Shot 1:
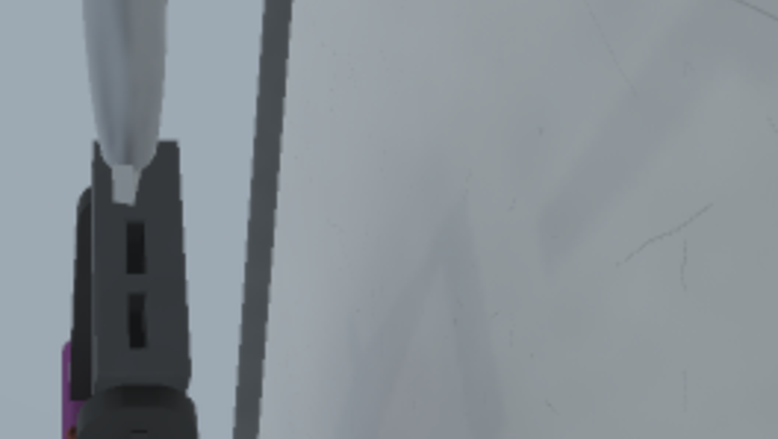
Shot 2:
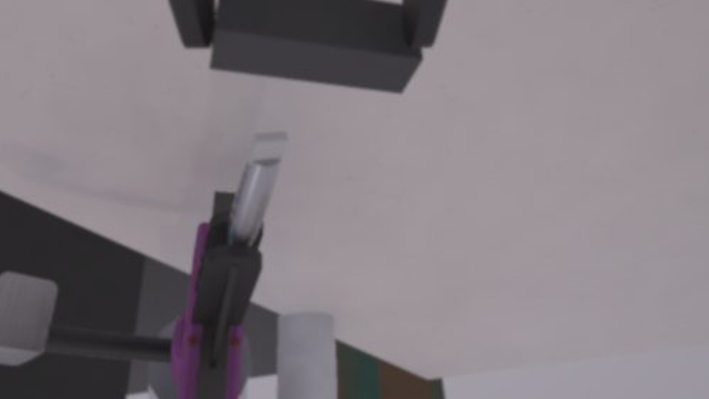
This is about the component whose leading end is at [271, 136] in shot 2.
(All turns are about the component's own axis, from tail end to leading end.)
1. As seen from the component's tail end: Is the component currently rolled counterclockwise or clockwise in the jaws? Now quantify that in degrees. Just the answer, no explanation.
clockwise, 12°

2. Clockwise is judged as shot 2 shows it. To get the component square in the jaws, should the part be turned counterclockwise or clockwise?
clockwise
